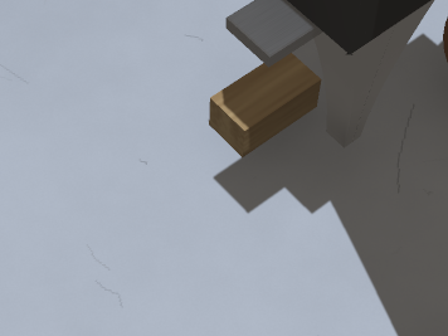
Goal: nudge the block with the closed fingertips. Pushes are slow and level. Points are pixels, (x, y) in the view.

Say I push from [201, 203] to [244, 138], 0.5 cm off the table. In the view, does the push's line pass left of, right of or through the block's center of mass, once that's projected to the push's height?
Through it

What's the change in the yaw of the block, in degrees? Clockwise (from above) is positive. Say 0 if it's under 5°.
0
